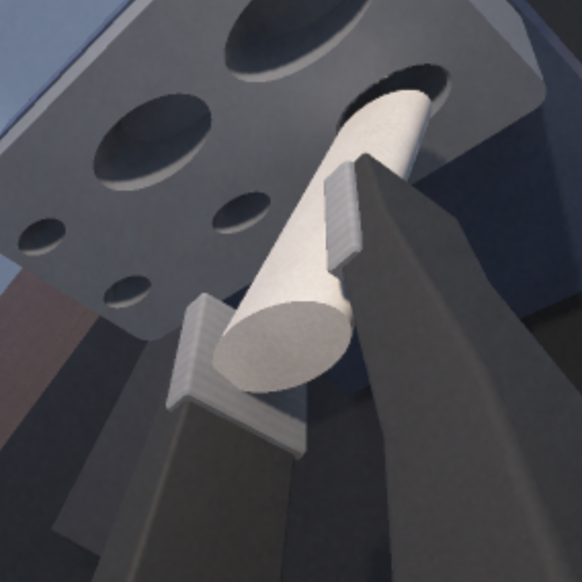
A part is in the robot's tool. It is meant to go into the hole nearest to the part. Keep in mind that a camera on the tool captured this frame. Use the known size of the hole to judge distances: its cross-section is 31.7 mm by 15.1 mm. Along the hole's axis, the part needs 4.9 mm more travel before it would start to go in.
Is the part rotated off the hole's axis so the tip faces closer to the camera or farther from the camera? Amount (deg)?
7° farther
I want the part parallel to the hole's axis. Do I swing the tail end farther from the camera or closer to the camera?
Farther
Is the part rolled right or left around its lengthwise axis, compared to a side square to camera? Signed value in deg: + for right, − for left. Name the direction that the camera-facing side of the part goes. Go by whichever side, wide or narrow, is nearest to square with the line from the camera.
24
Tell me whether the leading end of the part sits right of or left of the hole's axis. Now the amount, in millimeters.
2.8 mm left
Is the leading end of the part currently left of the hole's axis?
Yes
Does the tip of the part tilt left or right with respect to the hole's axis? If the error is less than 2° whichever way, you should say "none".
Right
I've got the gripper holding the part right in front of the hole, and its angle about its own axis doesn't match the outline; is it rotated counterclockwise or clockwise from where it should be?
It's rotated 5° counterclockwise from where it should be.
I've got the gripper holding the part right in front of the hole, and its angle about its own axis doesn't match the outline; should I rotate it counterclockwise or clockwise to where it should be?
Rotate it 5° clockwise.
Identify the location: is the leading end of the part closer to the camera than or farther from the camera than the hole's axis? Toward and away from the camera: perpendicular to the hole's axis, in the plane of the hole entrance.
Farther
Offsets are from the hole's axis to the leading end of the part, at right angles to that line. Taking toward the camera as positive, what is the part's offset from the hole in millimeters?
-3.0 mm
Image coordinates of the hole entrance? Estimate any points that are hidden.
(391,109)
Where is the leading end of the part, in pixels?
(380,131)
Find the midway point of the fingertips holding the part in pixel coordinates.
(314,273)
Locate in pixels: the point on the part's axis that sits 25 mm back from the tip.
(351,191)
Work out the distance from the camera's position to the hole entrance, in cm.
16.0 cm
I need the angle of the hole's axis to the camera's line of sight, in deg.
36
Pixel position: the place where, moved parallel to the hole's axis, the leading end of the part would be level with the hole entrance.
(380,119)
